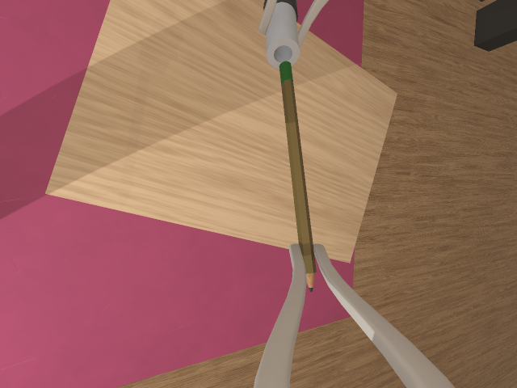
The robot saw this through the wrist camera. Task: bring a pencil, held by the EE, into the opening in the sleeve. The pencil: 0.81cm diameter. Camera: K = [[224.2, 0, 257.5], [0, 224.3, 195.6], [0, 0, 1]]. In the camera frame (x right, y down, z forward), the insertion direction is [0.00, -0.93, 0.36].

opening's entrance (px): (283, 54)
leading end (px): (285, 64)
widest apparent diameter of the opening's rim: 19 px
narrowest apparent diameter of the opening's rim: 17 px
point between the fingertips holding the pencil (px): (305, 246)
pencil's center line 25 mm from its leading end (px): (288, 97)
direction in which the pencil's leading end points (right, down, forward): [-0.08, -0.98, 0.19]
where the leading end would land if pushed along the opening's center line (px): (284, 51)
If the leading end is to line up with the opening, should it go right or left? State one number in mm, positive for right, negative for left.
-0.9
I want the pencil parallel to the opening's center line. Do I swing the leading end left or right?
right
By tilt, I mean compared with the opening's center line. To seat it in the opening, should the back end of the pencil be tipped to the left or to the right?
left
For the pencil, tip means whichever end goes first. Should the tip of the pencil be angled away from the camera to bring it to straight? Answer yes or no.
yes
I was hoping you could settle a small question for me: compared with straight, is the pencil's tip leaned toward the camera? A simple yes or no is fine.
Yes
